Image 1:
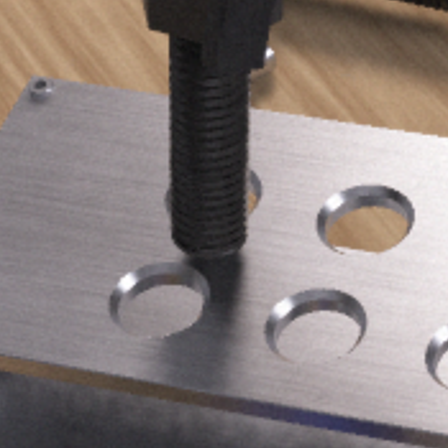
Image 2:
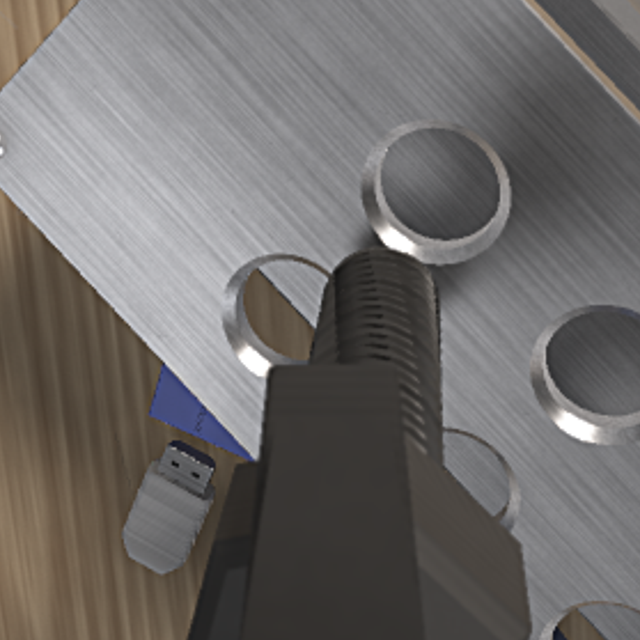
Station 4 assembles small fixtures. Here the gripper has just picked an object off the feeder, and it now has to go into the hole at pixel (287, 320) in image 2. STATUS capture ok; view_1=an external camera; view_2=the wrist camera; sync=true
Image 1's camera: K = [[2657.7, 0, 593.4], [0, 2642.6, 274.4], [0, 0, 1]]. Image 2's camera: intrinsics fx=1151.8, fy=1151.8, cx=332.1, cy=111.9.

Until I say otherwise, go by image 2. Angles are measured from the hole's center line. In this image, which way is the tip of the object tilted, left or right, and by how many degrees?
Left, 11 degrees
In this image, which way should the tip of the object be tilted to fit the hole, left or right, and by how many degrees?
Right, 11 degrees
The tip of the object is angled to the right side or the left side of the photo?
It is angled to the left side.
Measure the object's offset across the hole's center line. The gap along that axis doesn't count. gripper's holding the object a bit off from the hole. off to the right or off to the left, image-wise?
to the right
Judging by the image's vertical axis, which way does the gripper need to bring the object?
Down
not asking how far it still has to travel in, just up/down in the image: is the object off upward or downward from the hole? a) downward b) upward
b
